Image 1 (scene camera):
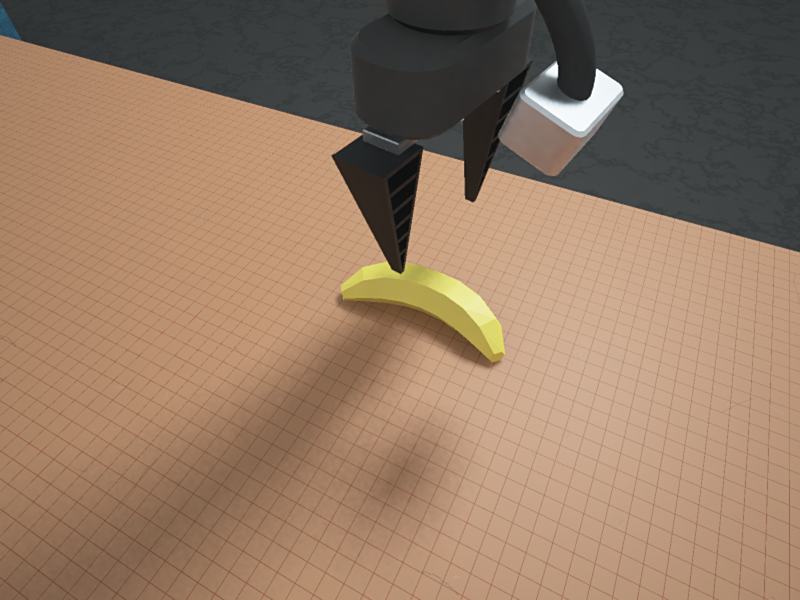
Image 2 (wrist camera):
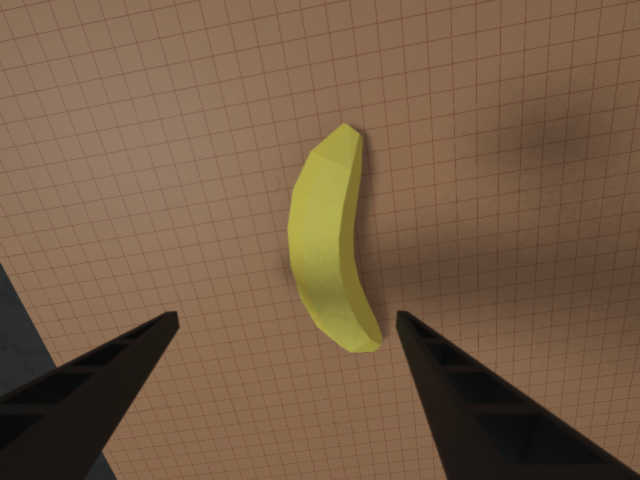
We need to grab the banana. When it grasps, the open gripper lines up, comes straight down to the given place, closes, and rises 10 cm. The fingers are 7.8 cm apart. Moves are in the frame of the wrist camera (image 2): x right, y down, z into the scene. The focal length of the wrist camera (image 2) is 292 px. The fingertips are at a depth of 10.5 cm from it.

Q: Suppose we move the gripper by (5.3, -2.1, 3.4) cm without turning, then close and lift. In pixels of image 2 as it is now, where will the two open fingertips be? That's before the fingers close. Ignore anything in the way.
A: (325, 256) and (490, 255)

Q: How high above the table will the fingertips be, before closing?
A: 1.6 cm

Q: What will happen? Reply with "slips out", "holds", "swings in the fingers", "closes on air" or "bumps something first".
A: bumps something first

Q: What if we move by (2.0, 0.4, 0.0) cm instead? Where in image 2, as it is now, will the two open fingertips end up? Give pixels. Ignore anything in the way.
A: (234, 331) and (451, 331)

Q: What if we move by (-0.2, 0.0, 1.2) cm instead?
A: (188, 311) and (384, 311)
